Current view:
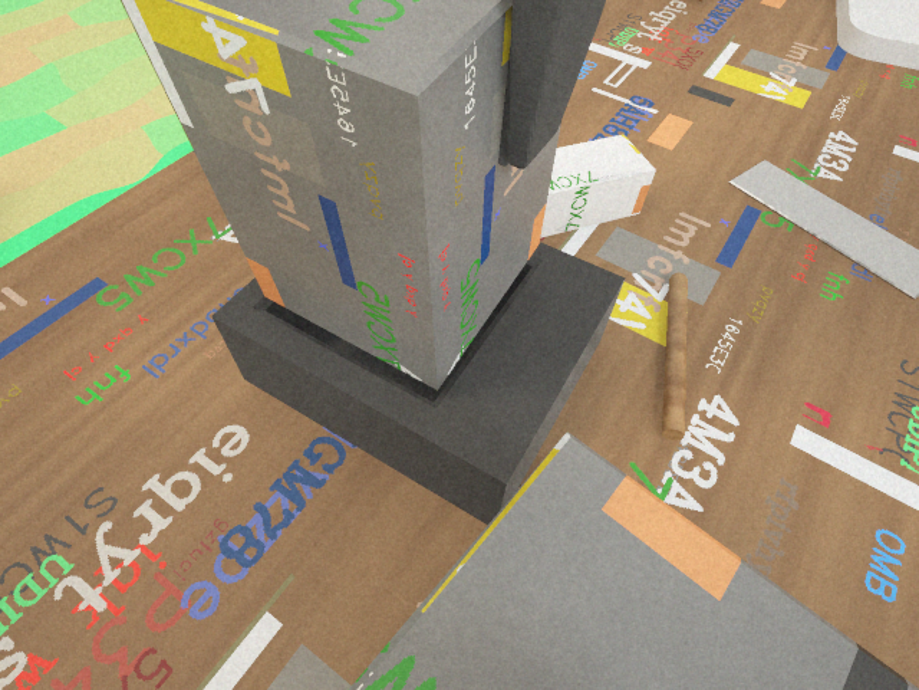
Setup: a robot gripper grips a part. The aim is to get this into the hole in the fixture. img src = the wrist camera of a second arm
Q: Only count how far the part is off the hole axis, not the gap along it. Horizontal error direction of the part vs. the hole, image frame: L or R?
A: R
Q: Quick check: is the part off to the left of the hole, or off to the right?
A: It's off to the right.
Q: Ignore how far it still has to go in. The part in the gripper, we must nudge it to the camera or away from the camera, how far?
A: Away from the camera, 1.9 mm.
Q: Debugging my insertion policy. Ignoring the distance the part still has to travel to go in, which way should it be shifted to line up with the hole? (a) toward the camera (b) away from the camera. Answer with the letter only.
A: b
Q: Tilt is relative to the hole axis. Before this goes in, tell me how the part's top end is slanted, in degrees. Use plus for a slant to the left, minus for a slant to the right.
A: +2°
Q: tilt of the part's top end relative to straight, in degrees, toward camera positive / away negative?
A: +4°
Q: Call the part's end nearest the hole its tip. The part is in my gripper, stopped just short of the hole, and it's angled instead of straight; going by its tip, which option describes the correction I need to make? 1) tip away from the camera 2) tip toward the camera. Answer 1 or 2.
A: 2
